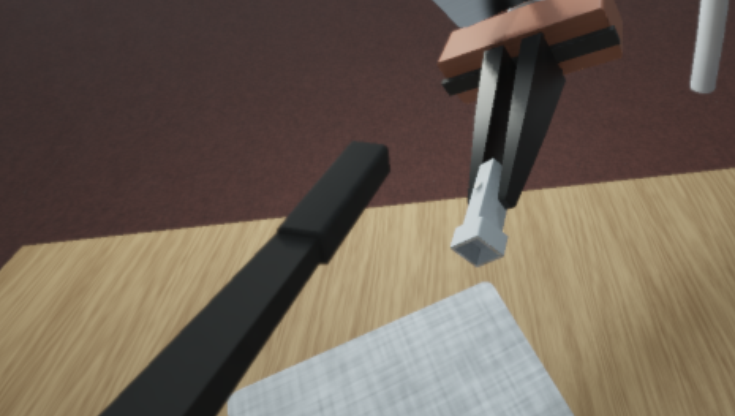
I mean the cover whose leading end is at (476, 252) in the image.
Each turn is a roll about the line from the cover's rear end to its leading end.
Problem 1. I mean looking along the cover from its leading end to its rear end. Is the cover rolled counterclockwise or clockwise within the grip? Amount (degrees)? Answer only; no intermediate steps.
counterclockwise, 15 degrees

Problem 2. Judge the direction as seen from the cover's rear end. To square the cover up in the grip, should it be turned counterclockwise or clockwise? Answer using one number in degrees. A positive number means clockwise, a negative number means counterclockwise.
-15

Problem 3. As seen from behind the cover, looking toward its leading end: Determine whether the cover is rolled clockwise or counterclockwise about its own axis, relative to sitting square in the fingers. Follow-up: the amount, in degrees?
clockwise, 15 degrees

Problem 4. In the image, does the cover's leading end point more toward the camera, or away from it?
toward

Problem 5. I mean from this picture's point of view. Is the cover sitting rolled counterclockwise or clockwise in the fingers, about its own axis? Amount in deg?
counterclockwise, 15 degrees
